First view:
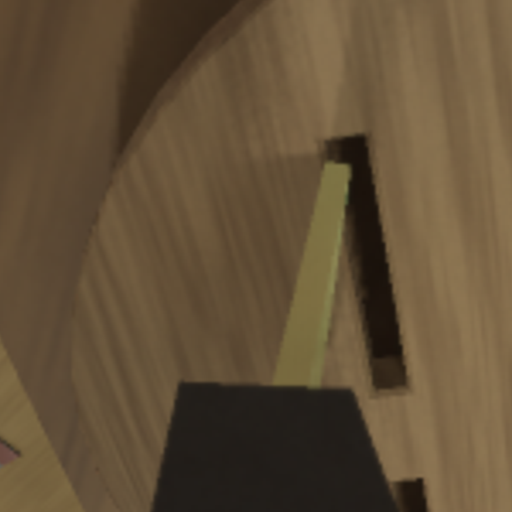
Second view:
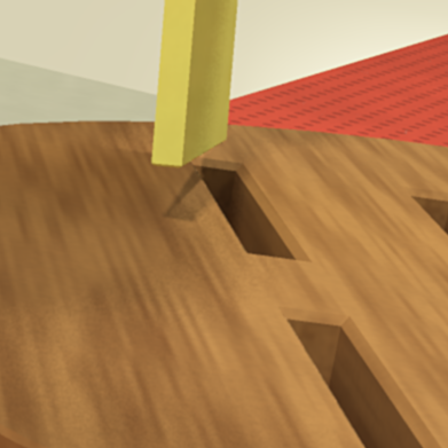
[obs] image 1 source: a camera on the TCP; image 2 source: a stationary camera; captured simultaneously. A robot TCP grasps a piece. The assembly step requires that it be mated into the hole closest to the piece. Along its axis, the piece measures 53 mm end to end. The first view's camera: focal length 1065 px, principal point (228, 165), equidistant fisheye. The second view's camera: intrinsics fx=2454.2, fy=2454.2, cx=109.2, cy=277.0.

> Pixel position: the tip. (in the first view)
(320, 304)
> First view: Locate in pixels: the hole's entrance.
(370, 278)
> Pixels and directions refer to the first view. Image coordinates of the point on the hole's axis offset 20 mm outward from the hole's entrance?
(374, 409)
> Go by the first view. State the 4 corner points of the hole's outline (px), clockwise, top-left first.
(323, 143), (365, 137), (409, 390), (374, 394)
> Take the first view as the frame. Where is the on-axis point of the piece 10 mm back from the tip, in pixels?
(308, 359)
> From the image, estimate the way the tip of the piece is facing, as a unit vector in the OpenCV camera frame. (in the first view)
[0.19, -0.45, 0.87]
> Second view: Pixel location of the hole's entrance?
(244, 204)
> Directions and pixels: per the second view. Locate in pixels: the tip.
(191, 152)
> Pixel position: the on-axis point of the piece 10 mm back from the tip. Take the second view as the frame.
(200, 42)
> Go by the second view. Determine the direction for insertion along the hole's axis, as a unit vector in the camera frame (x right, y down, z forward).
[-0.16, 0.96, 0.24]
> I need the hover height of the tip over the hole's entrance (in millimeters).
4.0
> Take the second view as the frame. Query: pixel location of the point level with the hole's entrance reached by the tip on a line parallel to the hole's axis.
(184, 194)
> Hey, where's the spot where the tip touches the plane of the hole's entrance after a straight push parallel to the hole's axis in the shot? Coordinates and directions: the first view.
(320, 281)
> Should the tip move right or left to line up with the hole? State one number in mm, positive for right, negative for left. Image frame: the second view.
5.6
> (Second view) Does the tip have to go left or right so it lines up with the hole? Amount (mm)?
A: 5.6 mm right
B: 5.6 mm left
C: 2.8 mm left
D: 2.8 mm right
A
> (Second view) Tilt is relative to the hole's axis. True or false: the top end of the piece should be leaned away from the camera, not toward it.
False
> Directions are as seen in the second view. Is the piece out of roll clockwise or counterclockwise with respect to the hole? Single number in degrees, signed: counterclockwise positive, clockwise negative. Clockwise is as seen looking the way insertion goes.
-15
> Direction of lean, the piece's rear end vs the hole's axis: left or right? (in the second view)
Left
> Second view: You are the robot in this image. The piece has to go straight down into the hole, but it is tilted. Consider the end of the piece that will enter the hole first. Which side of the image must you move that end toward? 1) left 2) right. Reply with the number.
1
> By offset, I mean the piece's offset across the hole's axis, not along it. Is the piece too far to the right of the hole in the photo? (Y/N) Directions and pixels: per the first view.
N
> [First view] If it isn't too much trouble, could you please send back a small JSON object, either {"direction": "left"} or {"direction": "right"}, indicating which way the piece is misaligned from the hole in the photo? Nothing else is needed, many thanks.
{"direction": "left"}
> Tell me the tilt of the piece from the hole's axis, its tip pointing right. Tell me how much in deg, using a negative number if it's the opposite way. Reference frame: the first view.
5
